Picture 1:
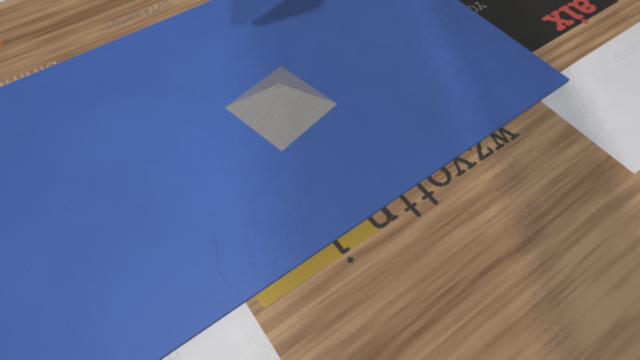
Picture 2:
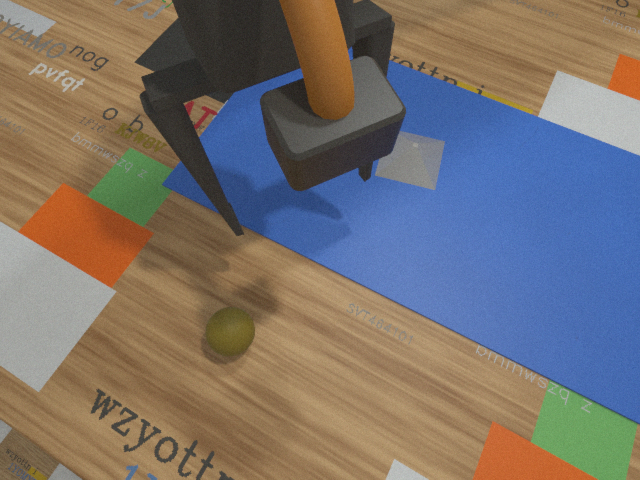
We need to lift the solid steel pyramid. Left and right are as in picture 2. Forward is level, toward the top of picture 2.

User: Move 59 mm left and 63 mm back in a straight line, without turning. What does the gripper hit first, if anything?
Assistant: Nothing
